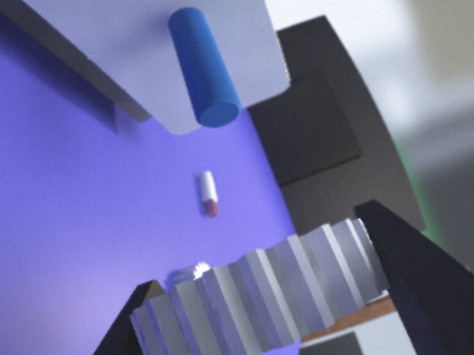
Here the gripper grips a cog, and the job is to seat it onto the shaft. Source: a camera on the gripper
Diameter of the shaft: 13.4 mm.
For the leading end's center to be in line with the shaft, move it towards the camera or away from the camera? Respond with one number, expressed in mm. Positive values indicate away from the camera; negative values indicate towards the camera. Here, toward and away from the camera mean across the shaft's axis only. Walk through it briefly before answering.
Leading end at [248, 275], shaft at [219, 115]
Gap along the axis ≈ 46.3 mm
Pushed straight on, it lands at [190, 85]
Its miss has a component of 37.7 px towards the camera
Scale that way ≈ 2.38 px/mm
Offset = 37.7 / 2.38 = 15.8 mm
Answer: 15.8
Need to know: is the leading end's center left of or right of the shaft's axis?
Left
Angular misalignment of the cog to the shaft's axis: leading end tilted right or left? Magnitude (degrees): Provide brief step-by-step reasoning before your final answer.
Leading end at [248, 275]
10 mm back along its center line: [269, 326]
If it were straight, that would be at [264, 328]
The difference has a component of 5.3 px right
At about 5.58 px/mm, that's 5.3 / 5.58 = 0.9 mm
Its tail end leans asin(0.9 / 10) = 5° that way, so its leading end points left
Answer: Left, 5°
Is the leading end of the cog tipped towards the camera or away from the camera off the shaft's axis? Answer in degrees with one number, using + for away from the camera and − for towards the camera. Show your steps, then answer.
If it were straight, the cog would be seen about 82° from end-on
It's seen about 84° from end-on
Its tail end leans 84 - 82 = 2° away from the camera, so its leading end points towards the camera
Answer: -2
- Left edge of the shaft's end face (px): [200, 121]
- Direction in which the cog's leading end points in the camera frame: [-0.37, -0.90, 0.24]
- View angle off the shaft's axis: 54°
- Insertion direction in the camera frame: [-0.28, -0.92, 0.26]
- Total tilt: 6°
